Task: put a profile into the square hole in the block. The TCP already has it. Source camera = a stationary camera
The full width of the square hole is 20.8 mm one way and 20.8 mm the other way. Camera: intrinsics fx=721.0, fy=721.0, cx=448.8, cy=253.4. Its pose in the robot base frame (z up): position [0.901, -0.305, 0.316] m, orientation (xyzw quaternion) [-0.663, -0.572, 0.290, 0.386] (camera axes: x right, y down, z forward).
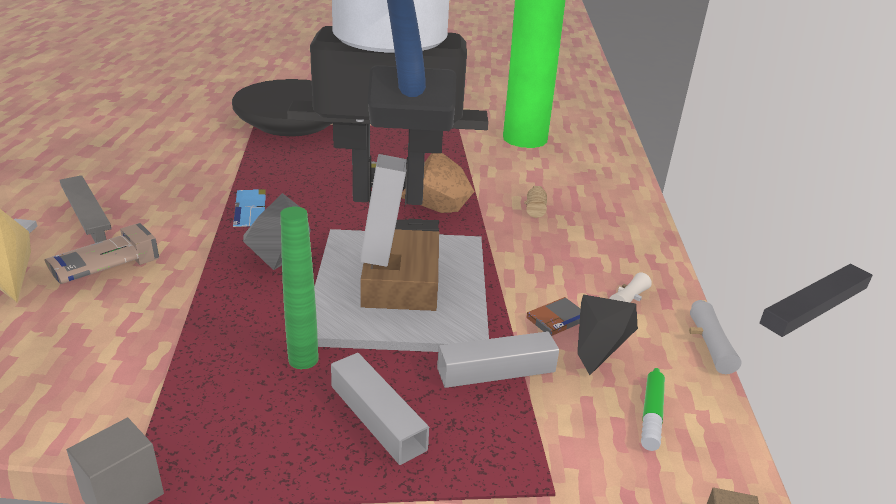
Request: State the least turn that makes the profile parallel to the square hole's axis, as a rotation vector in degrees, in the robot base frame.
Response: [8, -1, 0]
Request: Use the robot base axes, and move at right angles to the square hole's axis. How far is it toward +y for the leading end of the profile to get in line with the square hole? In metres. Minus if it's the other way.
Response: 0.0081
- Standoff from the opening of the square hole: 0.0036 m
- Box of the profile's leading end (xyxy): [359, 247, 389, 266]
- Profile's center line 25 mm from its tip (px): (380, 227)
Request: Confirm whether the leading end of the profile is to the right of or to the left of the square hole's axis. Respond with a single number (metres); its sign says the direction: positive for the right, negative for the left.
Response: -0.0082
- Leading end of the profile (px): (374, 256)
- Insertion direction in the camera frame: [-0.06, 0.84, 0.53]
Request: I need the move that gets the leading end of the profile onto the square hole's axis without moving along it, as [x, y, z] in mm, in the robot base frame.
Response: [1.7, 8.1, 0.0]
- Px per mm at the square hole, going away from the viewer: 0.8
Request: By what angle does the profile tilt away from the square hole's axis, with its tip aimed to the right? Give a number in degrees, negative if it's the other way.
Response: -9
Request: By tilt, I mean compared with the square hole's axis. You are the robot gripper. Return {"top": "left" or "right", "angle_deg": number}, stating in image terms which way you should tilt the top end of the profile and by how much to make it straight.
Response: {"top": "left", "angle_deg": 9}
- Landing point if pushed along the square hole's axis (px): (374, 260)
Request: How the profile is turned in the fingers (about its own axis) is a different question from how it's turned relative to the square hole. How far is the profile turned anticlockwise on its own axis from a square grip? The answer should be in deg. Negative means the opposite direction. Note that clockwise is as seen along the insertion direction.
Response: 0
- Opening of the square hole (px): (386, 261)
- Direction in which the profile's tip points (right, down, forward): [-0.21, 0.83, 0.52]
